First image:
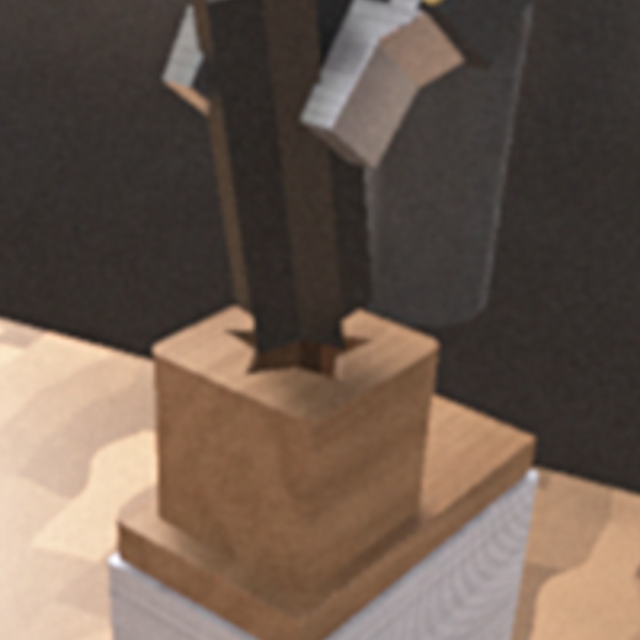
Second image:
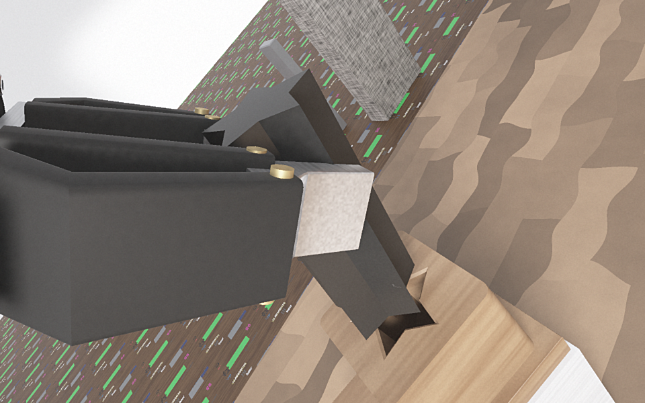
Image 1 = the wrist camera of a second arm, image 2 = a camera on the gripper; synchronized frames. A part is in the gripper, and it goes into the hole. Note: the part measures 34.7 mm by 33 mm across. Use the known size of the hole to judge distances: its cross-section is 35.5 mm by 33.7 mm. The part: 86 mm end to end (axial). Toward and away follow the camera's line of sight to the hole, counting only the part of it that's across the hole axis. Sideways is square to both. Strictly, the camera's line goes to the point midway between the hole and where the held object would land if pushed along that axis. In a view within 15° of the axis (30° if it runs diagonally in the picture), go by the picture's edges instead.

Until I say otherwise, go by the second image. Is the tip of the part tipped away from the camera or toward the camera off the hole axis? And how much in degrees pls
1° away
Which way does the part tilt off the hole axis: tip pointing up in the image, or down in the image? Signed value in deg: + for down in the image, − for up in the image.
11
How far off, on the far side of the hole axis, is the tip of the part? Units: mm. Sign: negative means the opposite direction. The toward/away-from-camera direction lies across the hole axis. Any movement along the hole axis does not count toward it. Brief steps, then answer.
The second image: tip at (379,296), hole at (393,307)
The first image: tip at (304,317), hole at (298,346)
Let g be the gap along the axis, d the offset away from the second image's camera, and s the offset downward in the second image
s ≈ 0.3 mm
In the second image it looks 6.4 mm out along the axis: 0.63 g + 0.77 d = 6.4
In the first image it looks 7.4 mm out along the axis: 0.88 g - 0.28 d + 0.38 s = 7.4
Solving: g = 8.7 mm, d = 1.2 mm
Final answer: 1.2
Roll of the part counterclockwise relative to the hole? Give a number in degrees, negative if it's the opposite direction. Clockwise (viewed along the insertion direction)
0
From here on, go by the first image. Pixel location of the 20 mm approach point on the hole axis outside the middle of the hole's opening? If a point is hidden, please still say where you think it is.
(301,274)
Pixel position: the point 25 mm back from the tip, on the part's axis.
(294,230)
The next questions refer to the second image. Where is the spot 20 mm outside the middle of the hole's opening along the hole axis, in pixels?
(366,283)
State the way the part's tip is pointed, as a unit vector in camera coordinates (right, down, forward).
[0.46, 0.70, 0.55]
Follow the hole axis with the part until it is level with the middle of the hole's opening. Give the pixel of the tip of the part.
(391,305)
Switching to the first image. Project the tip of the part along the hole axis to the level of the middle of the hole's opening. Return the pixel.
(302,347)
